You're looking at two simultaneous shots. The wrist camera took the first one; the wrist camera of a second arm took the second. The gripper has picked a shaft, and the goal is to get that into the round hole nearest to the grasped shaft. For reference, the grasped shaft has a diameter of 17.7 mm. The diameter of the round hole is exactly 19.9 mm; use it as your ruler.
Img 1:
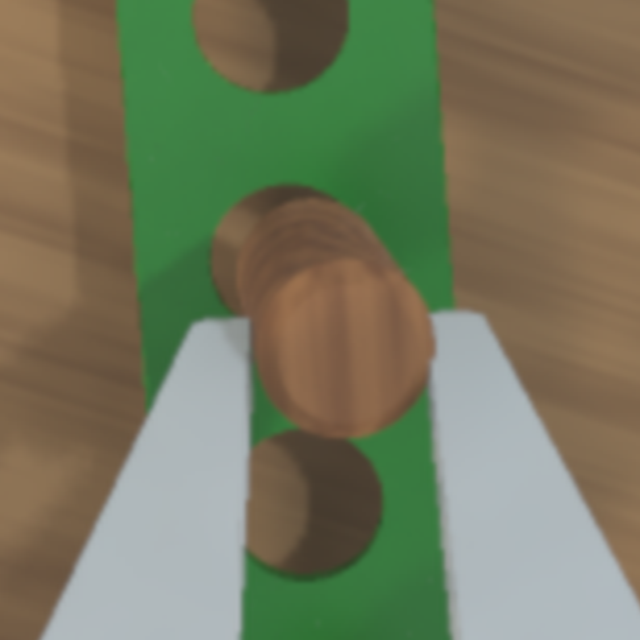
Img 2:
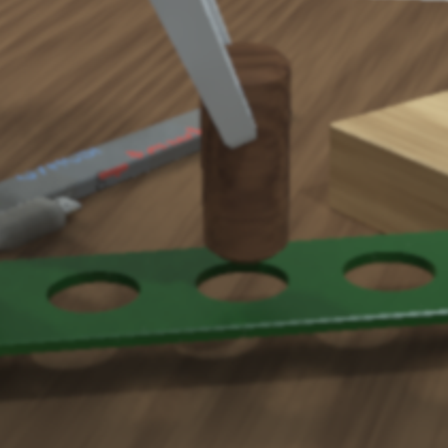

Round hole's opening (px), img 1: (288, 261)
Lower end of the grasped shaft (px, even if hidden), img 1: (309, 269)
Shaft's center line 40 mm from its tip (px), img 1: (347, 350)
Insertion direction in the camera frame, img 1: [-0.03, -0.03, 1.00]
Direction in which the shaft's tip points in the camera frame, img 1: [-0.13, -0.02, 0.99]
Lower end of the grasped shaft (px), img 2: (246, 246)
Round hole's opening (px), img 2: (242, 281)
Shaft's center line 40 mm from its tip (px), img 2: (244, 63)
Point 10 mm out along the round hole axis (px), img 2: (240, 237)
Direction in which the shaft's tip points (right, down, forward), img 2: [0.03, 0.82, 0.58]
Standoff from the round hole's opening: 9.1 mm
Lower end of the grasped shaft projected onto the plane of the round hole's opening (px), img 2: (247, 286)
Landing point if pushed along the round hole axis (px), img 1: (310, 253)
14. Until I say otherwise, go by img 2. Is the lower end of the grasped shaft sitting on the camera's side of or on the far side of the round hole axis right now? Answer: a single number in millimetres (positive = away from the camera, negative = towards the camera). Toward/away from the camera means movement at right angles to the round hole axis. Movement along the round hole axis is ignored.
-2.7
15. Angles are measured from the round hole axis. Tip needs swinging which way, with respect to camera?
Toward the camera.
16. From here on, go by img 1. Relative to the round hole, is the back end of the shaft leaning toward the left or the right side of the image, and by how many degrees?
Toward the right side, 6 degrees
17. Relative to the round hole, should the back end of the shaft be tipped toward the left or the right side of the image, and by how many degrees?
Toward the left side, 6 degrees
